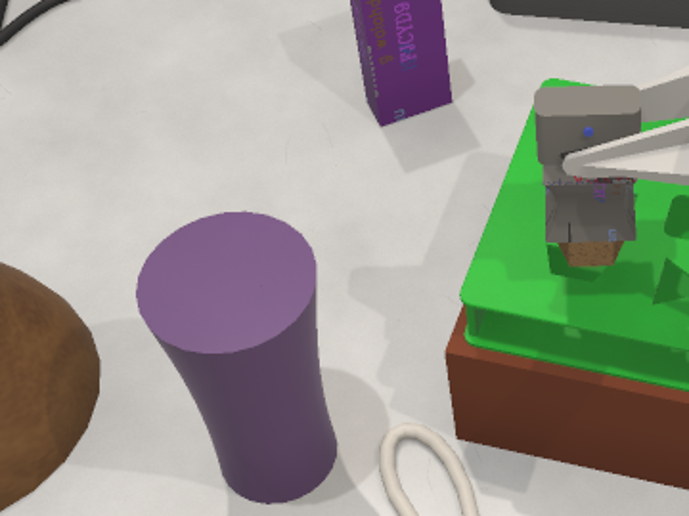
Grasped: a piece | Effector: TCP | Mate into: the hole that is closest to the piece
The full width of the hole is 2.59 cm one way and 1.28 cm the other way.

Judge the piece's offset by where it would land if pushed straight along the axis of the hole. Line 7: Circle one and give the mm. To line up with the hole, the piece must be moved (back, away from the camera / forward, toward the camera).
Back, away from the camera, 1.7 mm
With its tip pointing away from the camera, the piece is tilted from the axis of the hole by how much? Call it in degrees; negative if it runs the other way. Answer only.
-1
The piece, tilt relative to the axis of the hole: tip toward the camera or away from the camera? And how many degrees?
toward, 1 deg
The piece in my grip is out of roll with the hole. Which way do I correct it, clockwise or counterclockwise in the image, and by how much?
Clockwise, by 16°.
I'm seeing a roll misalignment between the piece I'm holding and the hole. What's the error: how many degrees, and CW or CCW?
16° CCW
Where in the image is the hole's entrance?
[576, 264]
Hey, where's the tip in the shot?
[591, 253]
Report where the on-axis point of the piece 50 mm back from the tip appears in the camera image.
[588, 157]
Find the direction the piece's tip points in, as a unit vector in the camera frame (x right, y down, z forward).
[0.01, 0.65, 0.76]
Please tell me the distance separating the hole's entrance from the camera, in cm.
58.3 cm
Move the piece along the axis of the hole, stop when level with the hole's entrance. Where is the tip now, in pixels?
[591, 267]
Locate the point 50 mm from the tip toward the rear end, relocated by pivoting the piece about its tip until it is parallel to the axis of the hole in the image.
[589, 159]
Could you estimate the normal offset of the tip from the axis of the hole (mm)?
5.7 mm
